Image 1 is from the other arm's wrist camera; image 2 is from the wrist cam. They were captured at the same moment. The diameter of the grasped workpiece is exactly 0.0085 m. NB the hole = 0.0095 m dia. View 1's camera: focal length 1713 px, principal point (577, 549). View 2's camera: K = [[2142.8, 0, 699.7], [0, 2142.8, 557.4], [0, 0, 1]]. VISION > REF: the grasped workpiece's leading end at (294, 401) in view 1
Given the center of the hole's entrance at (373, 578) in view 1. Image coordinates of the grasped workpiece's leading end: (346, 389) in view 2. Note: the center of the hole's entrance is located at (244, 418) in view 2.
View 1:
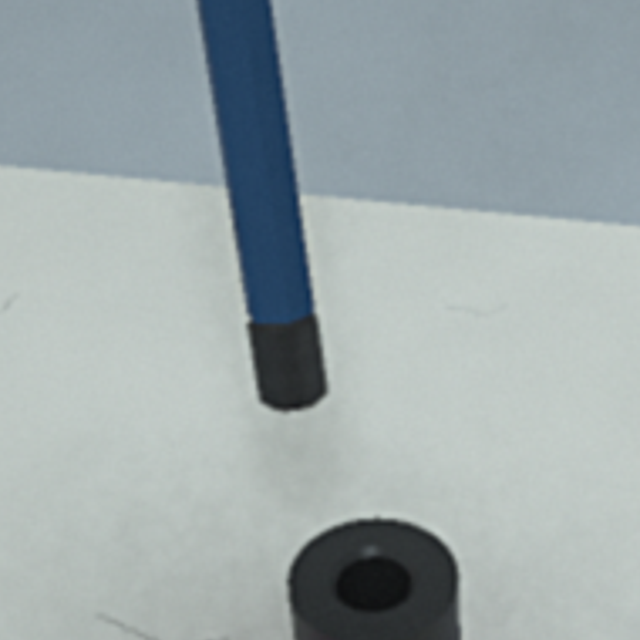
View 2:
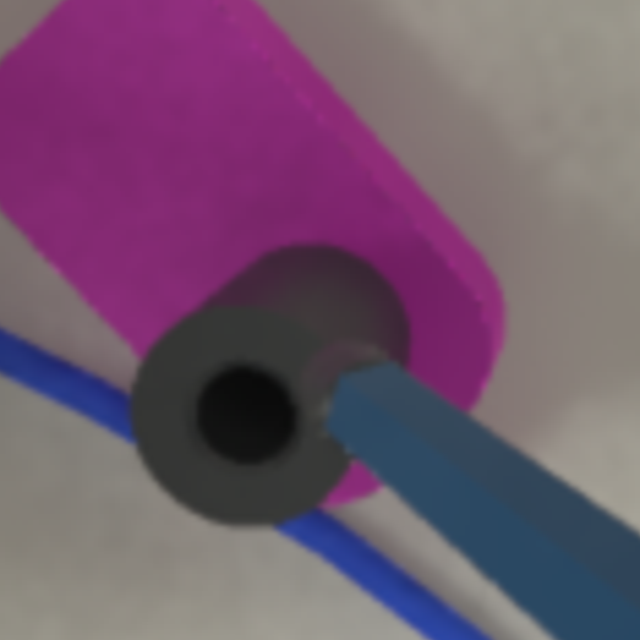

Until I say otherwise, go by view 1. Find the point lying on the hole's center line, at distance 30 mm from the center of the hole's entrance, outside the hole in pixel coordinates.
(359, 398)
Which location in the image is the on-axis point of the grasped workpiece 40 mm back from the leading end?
(243, 65)
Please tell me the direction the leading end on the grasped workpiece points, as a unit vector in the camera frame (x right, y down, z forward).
[0.07, 0.90, 0.44]
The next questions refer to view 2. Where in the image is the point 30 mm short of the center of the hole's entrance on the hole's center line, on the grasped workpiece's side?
(167, 504)
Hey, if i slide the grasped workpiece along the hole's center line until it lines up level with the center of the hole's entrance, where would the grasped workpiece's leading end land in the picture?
(379, 344)
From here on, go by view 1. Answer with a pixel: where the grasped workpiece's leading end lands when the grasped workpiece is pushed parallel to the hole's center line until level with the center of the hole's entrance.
(307, 513)
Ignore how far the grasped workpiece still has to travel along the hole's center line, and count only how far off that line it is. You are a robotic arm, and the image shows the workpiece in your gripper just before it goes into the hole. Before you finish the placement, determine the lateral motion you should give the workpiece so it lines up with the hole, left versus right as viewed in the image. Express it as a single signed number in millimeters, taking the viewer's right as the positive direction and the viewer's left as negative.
+7.5 mm
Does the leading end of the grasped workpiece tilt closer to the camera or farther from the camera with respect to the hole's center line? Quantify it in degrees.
closer, 21 deg
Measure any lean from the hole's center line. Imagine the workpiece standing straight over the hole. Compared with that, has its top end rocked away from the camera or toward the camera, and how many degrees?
Away from the camera, 21 degrees.
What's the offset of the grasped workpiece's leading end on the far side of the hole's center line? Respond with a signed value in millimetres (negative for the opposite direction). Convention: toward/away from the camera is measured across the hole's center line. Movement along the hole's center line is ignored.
12.7
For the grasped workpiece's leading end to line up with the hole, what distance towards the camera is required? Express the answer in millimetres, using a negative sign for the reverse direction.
12.7
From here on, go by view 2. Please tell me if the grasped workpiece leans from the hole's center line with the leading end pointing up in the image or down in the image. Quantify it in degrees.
down, 2 deg
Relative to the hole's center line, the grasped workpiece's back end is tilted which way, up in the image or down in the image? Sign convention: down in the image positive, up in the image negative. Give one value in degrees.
-2
